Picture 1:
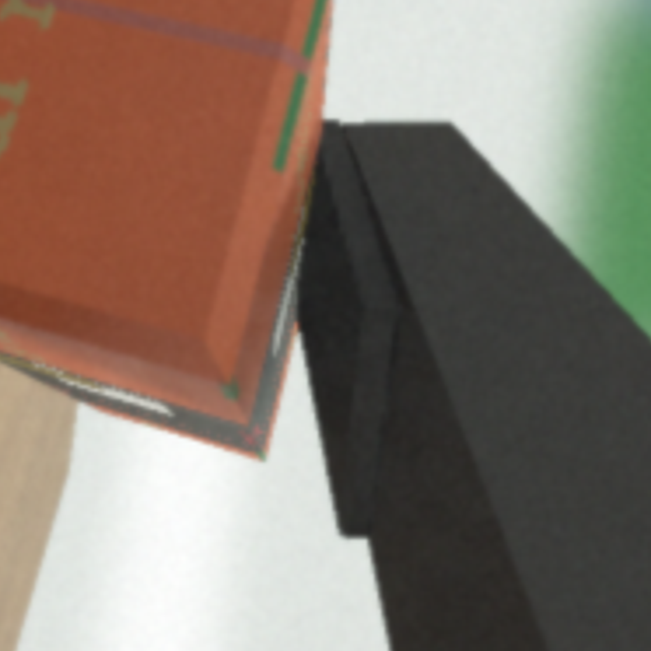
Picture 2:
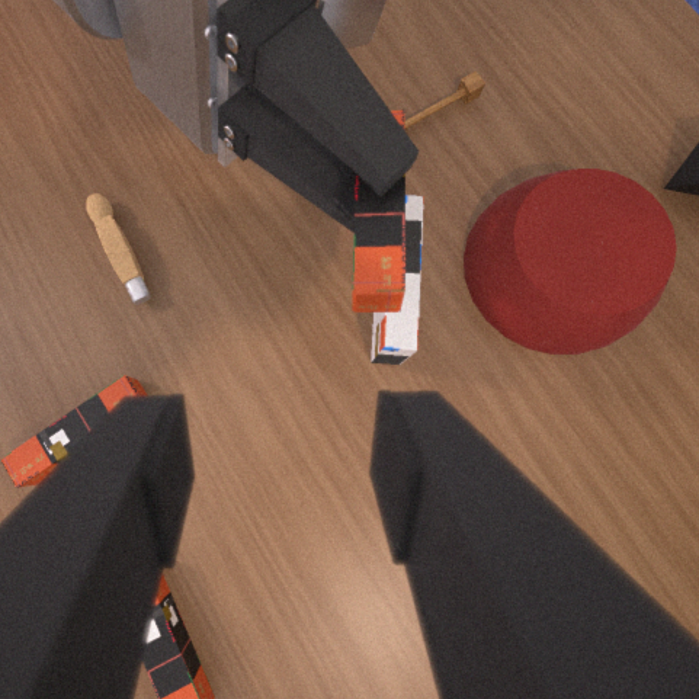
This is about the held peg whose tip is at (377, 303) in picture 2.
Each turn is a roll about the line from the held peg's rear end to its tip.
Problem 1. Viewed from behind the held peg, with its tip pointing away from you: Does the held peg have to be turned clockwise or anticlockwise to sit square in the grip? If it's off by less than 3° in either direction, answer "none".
Anticlockwise
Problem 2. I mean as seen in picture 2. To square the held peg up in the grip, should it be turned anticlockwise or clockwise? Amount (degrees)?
Clockwise, 17°
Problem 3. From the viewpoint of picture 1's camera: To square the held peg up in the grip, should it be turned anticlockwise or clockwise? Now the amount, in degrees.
Anticlockwise, 17°
